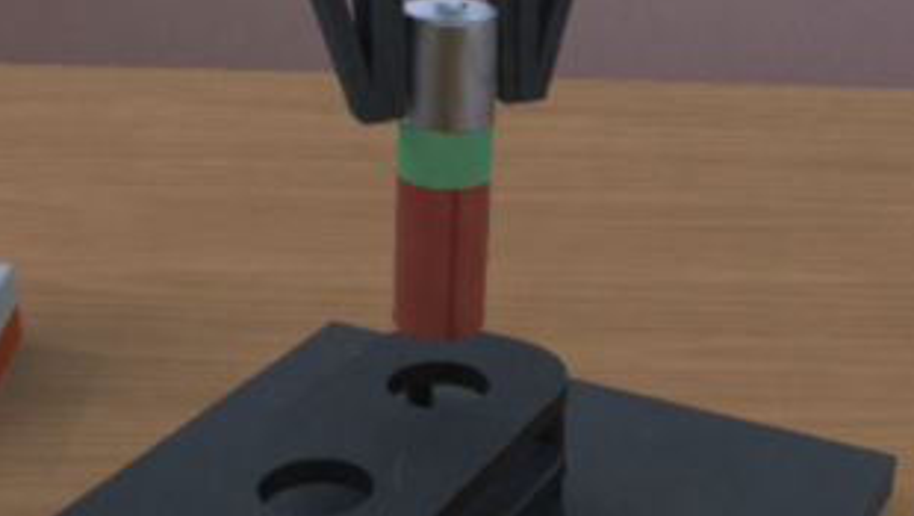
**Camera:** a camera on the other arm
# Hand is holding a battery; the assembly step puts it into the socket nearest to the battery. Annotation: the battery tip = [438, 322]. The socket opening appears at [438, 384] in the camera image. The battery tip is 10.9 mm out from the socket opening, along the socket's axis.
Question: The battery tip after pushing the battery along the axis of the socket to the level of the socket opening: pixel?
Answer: [438, 384]
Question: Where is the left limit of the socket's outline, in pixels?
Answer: [386, 384]
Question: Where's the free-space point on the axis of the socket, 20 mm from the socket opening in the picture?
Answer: [437, 269]
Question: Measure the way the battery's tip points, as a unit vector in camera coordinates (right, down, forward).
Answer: [-0.08, 0.90, 0.43]
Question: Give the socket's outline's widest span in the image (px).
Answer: 103 px
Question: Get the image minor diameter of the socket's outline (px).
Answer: 47 px
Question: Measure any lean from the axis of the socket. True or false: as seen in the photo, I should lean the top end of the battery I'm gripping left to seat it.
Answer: True
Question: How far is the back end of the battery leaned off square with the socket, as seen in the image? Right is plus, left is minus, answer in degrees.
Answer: 2°
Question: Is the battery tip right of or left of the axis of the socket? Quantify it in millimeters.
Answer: 0 mm
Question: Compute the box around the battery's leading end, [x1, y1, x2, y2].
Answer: [392, 303, 483, 342]
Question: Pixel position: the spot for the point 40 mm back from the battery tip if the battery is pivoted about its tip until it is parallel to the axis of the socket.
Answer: [437, 75]
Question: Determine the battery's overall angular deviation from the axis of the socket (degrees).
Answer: 2°
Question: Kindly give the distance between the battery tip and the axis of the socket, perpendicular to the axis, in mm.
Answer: 0 mm
